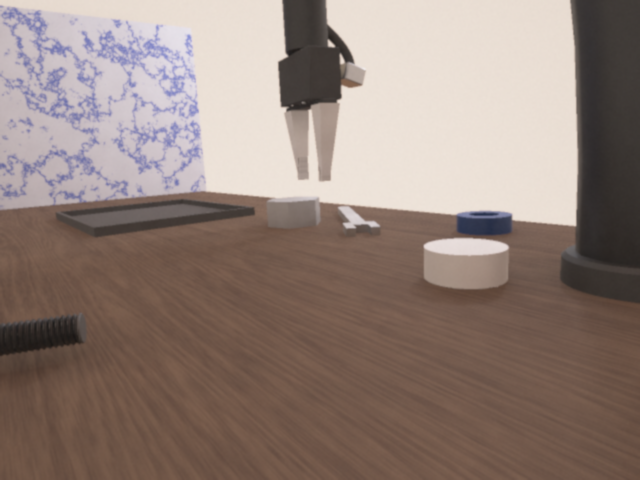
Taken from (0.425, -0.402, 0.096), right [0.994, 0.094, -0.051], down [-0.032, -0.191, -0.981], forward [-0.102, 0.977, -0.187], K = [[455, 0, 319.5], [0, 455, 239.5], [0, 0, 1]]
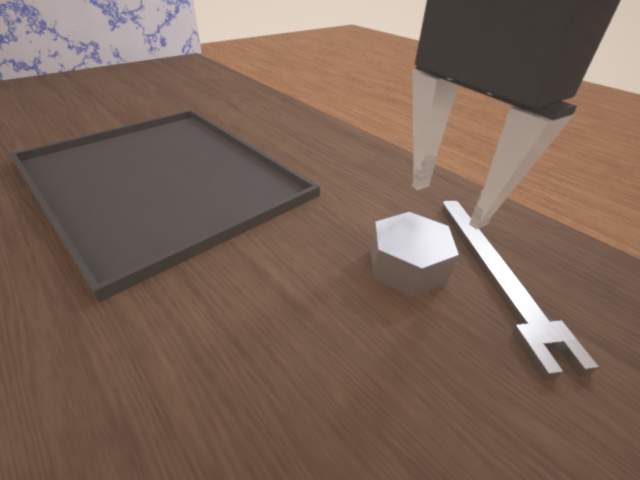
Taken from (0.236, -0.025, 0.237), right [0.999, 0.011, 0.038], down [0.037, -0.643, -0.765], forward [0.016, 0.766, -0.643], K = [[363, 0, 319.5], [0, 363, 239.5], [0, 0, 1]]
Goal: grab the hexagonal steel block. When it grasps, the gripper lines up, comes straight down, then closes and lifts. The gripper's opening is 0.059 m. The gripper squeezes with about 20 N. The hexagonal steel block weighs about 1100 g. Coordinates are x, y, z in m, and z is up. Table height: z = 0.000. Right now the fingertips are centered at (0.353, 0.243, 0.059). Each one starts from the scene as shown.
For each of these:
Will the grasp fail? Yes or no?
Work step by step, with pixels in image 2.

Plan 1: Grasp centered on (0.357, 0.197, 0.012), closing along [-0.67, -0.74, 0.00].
Open fingertips: (434, 297) and (466, 262)
Their height above the table: 0.012 m
Way in: clear.
The fingers overlap it by 0.023 m from their tips.
They meet a corner or a slope.
That's too steep for friction to hold.
Answer: Yes

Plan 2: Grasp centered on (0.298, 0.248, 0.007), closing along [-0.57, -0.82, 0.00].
Open fingertips: (361, 259) and (389, 228)
Their height above the table: 0.007 m
Way in: clear.
The fingers overlap it by 0.028 m from their tips.
They meet a corner or a slope.
That's too steep for friction to hold.
Answer: Yes
